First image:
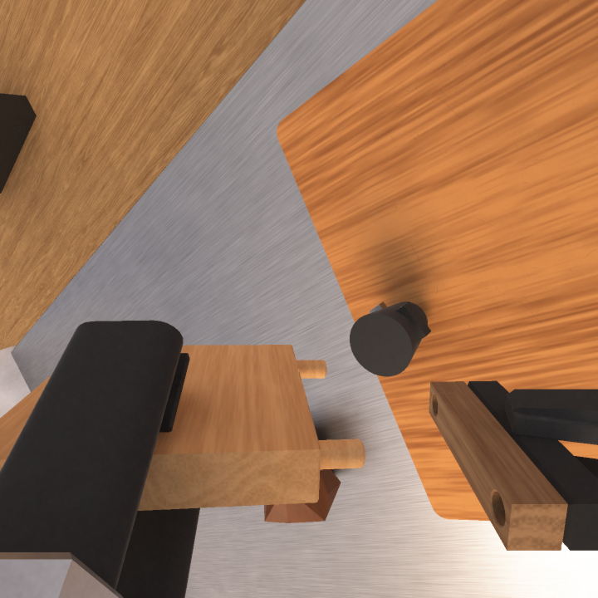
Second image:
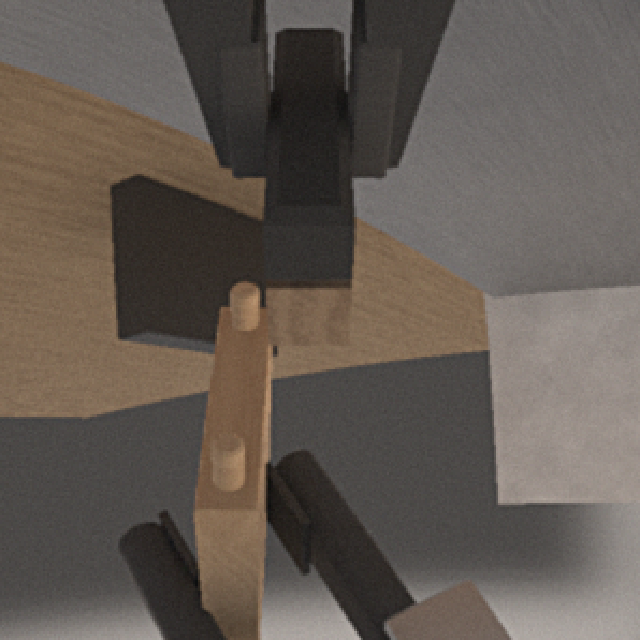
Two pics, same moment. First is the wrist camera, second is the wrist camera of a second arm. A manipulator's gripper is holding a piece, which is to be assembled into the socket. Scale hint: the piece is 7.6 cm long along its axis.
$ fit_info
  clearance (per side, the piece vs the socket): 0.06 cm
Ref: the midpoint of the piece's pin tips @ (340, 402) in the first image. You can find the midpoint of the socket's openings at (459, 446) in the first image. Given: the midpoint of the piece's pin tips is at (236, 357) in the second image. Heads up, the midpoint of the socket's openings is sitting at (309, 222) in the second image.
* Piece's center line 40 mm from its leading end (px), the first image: (186, 405)
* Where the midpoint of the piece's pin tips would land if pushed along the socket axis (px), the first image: (463, 401)
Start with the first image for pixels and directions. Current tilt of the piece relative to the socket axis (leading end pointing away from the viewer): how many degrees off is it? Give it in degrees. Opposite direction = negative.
8
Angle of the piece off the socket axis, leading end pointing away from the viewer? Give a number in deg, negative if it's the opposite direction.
8
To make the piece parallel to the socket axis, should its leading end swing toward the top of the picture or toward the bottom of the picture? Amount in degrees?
Down, 1 degree
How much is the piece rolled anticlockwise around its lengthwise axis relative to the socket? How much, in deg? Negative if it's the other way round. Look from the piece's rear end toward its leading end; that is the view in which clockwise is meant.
1
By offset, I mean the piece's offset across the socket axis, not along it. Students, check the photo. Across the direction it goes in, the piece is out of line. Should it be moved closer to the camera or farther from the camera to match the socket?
Farther
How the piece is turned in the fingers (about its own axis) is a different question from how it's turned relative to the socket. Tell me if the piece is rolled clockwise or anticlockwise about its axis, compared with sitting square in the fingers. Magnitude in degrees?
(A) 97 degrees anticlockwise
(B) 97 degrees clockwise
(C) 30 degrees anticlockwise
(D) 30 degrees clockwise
C
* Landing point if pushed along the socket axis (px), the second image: (223, 226)
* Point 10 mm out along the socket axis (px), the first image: (422, 446)
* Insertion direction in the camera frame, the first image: [1.00, -0.02, -0.02]
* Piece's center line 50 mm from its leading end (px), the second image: (239, 519)
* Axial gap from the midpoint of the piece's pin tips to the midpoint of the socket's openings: 33 mm
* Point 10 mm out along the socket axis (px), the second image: (309, 266)
